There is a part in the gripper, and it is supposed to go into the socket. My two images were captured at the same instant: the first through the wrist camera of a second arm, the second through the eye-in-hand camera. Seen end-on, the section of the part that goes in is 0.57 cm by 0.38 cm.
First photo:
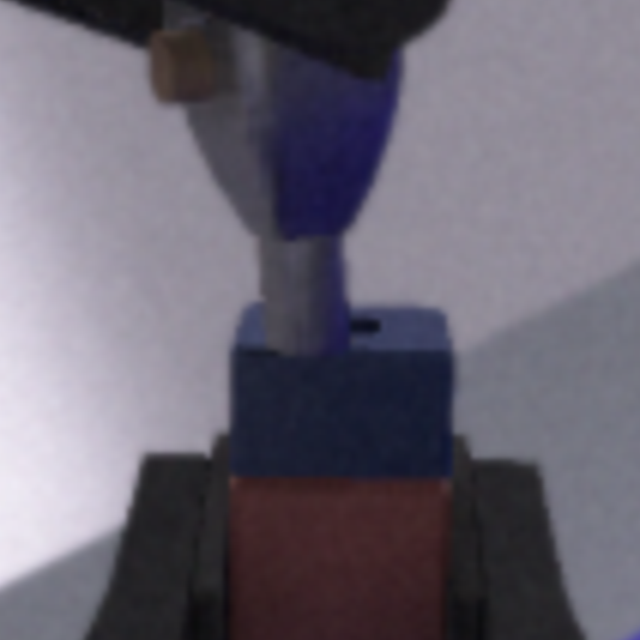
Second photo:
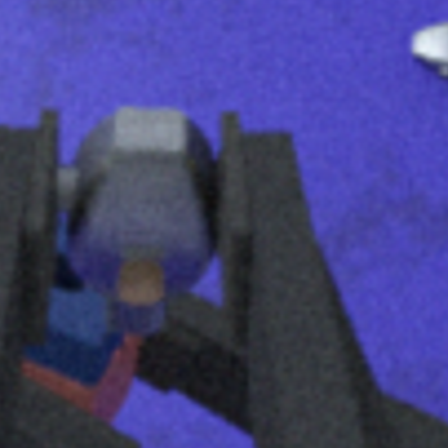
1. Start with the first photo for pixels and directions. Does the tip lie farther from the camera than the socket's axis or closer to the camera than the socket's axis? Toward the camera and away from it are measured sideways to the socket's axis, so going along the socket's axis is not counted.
Closer

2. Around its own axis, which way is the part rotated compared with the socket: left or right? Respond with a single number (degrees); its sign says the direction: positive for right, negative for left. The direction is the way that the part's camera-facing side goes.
25

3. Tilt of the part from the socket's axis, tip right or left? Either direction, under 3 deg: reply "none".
Right

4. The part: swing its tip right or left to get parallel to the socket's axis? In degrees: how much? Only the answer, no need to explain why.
6 deg left
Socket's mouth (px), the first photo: (343, 325)
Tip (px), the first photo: (308, 347)
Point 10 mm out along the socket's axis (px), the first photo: (346, 153)
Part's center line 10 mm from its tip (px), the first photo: (293, 163)
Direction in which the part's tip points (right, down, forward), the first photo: [0.07, 0.97, 0.24]
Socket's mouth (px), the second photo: (61, 271)
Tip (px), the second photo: (133, 317)
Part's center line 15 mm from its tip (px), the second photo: (141, 228)
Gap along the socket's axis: 0.3 mm
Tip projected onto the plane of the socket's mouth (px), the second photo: (133, 319)
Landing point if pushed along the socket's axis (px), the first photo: (308, 353)

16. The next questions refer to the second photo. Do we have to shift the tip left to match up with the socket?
Yes
